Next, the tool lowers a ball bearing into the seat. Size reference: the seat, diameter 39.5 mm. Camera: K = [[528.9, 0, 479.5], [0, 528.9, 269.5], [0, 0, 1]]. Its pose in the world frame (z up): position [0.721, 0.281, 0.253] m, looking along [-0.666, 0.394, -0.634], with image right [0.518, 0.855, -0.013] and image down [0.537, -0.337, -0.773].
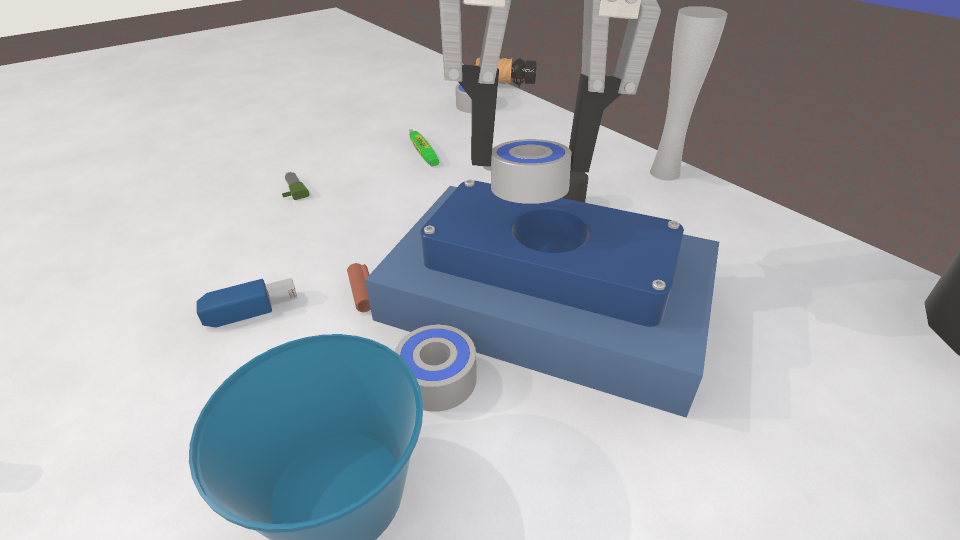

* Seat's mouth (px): [550, 228]
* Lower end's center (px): [529, 187]
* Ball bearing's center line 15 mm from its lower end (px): [530, 158]
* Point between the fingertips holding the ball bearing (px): [529, 165]
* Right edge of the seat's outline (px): [589, 231]
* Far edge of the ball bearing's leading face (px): [531, 173]
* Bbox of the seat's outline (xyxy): [512, 207, 589, 251]
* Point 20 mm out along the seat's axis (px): [553, 195]
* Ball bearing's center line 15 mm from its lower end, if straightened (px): [531, 160]
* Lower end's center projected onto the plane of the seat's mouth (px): [527, 222]

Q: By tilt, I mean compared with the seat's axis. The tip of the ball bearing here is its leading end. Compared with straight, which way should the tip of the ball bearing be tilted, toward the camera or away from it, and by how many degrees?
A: Away from the camera, 8°

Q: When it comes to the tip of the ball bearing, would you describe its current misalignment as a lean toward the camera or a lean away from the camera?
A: Toward

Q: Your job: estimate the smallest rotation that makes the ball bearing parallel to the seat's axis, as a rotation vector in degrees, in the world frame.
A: [3, 7, 0]

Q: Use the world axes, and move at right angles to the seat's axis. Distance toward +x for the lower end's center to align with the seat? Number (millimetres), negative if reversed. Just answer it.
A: 10.8

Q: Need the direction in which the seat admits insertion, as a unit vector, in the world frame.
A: [0.00, 0.00, -1.00]

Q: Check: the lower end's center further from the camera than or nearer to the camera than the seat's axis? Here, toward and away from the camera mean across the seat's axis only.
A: Further

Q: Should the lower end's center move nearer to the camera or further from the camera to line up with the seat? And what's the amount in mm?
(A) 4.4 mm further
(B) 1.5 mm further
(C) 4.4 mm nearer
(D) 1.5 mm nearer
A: C

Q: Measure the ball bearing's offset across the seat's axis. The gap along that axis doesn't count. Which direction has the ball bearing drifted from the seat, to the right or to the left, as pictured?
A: It has drifted to the left.

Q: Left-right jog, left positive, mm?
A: -11.8 mm

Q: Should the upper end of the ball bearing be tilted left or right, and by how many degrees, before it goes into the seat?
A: Right, 2 degrees
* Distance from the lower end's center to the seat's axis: 12.6 mm
